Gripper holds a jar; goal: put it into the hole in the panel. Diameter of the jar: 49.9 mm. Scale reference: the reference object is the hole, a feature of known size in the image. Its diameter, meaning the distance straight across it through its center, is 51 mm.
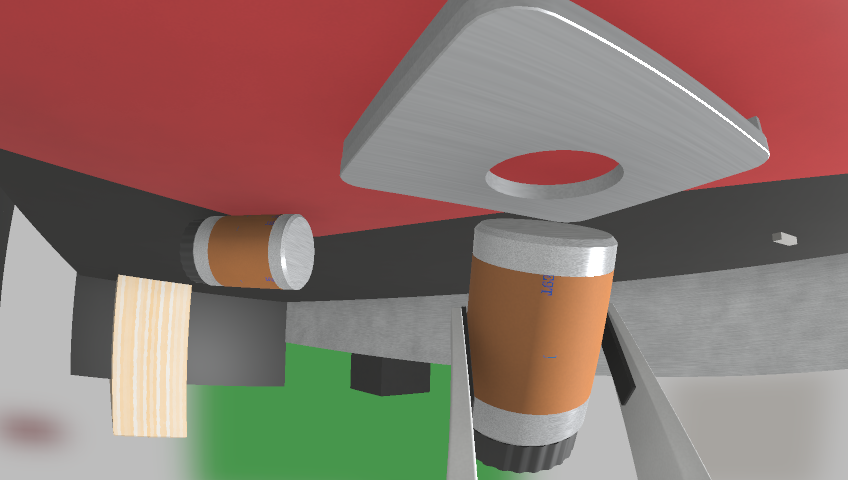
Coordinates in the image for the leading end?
x=547, y=227
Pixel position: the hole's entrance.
x=554, y=178
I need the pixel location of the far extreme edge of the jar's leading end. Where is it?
x=550, y=221
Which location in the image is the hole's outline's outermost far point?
x=555, y=199
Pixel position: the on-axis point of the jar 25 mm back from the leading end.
x=538, y=297
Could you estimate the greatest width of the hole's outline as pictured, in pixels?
138
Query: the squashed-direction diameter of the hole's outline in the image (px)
49
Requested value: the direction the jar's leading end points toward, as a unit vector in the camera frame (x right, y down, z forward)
[0.06, -0.98, -0.17]
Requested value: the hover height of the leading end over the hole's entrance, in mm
19.2
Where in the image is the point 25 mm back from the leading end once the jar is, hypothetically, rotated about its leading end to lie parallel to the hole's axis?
x=548, y=300
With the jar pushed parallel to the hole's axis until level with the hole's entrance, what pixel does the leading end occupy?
x=544, y=175
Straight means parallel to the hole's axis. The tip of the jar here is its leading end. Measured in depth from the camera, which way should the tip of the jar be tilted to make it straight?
Away from the camera
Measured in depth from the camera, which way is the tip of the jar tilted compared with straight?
Toward the camera
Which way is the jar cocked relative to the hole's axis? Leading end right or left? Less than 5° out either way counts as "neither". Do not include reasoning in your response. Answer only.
right
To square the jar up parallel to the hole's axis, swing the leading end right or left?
left
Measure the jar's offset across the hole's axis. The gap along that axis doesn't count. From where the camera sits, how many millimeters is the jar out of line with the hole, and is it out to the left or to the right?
3.7 mm, to the left
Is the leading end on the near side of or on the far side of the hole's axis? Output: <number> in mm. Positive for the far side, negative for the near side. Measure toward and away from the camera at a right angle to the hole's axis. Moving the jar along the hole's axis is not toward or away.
-3.7
